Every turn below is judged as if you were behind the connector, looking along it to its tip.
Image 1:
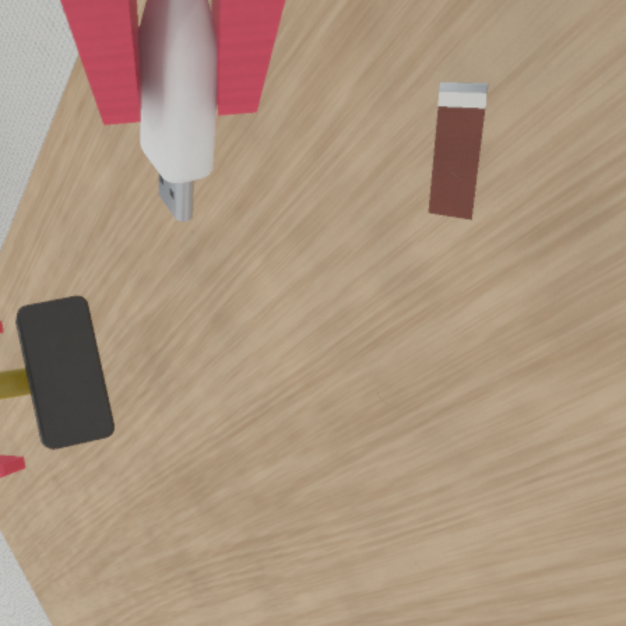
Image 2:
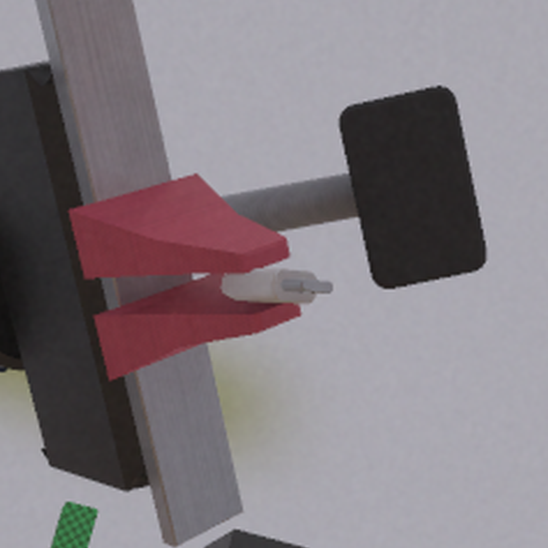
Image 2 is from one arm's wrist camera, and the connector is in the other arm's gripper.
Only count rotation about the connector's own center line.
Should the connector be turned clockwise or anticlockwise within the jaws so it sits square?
Clockwise

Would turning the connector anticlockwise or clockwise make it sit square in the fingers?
Clockwise
